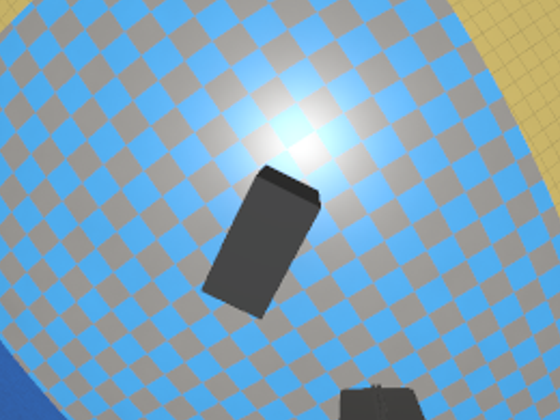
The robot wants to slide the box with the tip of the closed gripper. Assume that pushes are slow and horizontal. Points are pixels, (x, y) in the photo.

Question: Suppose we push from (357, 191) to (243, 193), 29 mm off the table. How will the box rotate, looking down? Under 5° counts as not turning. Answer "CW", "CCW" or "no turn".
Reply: CCW
